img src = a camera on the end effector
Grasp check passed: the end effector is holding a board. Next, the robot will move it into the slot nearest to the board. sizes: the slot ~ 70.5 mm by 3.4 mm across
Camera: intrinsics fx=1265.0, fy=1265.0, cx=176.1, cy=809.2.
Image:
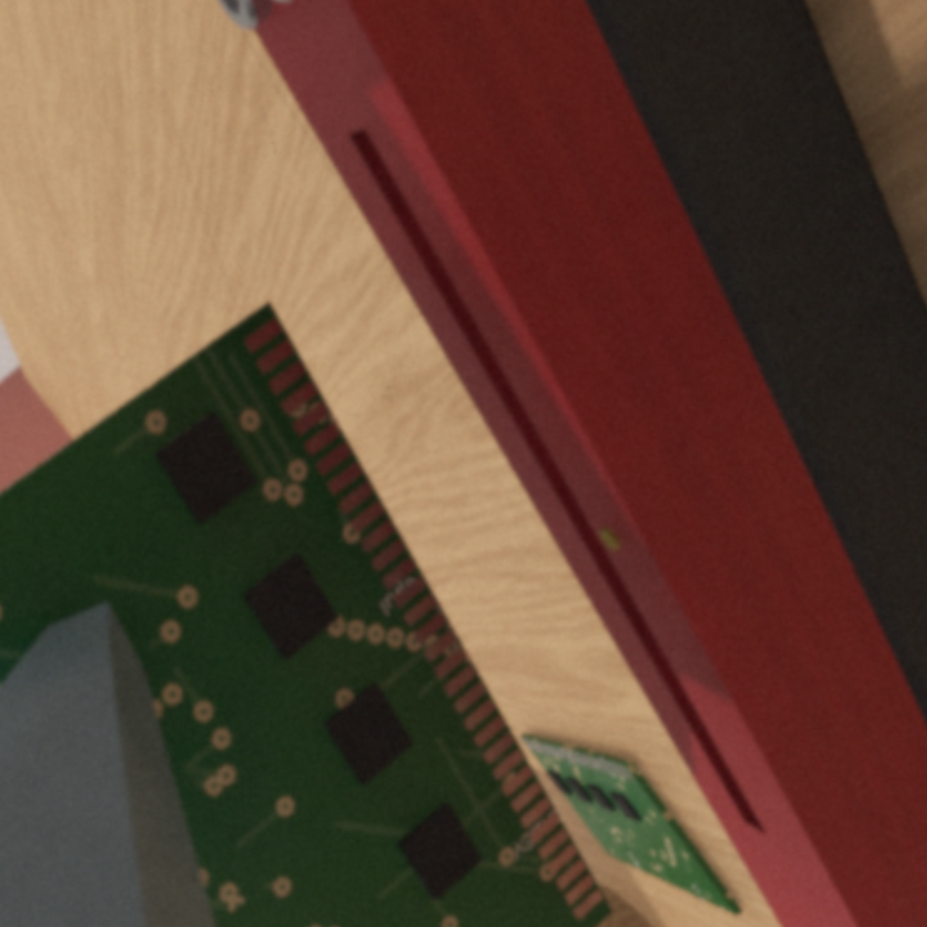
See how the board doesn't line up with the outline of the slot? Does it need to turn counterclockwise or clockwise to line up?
clockwise

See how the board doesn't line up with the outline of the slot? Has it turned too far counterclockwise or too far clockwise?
counterclockwise

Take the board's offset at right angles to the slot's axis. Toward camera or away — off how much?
15 mm away from the camera.

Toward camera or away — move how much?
15 mm toward the camera.

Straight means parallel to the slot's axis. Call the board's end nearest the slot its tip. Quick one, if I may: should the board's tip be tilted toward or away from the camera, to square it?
Toward
